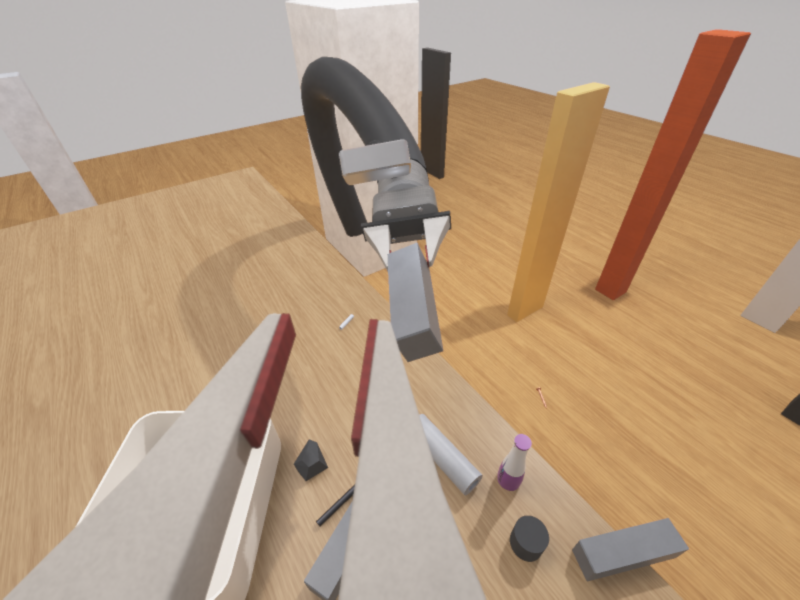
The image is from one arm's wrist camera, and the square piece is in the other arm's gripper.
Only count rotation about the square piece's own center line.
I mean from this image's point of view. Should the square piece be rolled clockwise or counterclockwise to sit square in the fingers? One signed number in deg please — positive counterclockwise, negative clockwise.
-15
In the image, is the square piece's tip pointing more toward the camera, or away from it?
Toward
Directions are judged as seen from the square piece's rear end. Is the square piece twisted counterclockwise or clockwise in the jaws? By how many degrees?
15° clockwise
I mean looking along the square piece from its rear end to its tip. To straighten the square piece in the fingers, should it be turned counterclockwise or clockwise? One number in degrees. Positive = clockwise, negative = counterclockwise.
-15
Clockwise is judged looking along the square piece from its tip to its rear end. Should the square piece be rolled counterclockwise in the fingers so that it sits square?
No
